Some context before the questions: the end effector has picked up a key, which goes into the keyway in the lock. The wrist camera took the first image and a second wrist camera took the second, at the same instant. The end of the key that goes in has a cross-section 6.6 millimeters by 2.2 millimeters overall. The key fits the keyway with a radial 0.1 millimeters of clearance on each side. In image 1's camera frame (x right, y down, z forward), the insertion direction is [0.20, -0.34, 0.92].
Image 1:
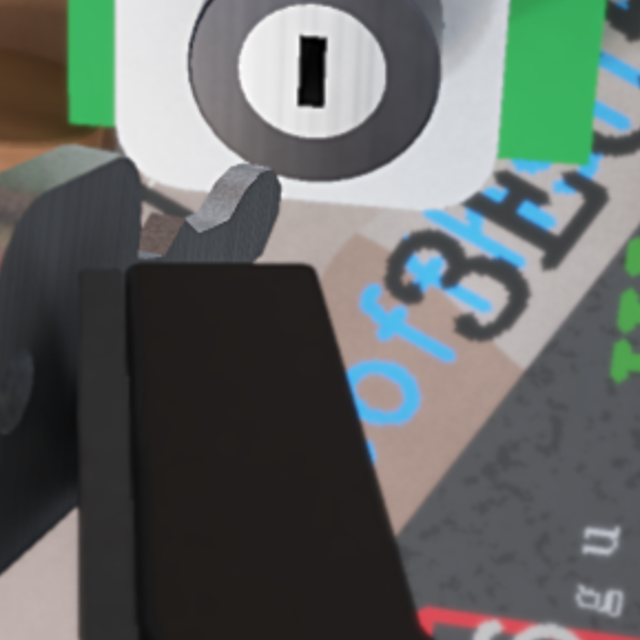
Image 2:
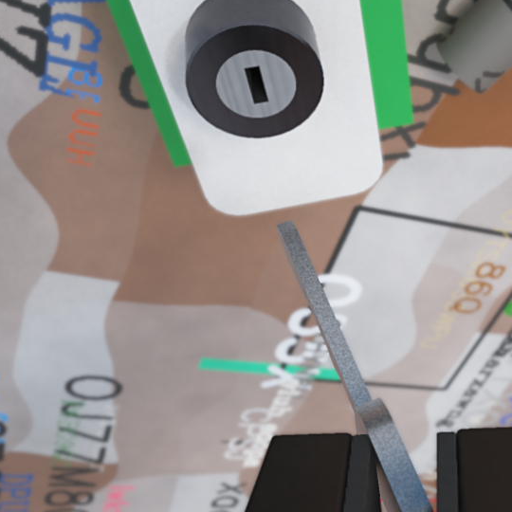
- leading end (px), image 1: (266, 197)
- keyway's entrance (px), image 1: (312, 71)
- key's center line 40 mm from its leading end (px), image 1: (31, 352)
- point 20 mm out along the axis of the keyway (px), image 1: (291, 181)
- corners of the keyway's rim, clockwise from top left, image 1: (299, 34), (327, 36), (324, 108), (296, 106)
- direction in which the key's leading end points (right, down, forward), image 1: [0.40, -0.05, 0.92]
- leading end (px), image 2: (284, 226)
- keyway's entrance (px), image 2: (256, 85)
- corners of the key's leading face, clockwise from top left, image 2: (275, 225), (290, 219), (292, 227), (277, 232)
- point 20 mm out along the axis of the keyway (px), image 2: (265, 162)
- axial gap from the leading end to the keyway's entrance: 29.8 mm
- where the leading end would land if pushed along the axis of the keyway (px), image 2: (268, 103)
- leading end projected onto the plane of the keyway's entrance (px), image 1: (301, 30)
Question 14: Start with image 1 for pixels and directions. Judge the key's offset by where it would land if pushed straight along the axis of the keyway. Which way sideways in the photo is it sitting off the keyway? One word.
left
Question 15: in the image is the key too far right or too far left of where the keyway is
too far left
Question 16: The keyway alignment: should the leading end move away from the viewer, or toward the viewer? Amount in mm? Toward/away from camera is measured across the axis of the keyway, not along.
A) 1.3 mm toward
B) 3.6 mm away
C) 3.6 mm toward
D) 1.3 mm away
B
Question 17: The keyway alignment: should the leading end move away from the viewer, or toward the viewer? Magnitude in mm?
away, 3.6 mm
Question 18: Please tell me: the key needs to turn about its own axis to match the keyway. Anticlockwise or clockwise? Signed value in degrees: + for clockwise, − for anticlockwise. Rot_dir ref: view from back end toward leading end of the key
-2
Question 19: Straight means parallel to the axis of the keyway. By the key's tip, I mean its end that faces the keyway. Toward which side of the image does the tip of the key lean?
Right
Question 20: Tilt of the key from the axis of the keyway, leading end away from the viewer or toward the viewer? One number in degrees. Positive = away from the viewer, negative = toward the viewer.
14
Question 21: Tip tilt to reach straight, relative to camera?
14° toward the camera.
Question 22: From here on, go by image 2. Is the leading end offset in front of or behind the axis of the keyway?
behind
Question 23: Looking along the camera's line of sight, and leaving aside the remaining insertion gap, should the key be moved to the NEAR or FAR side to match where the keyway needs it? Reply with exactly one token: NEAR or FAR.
NEAR
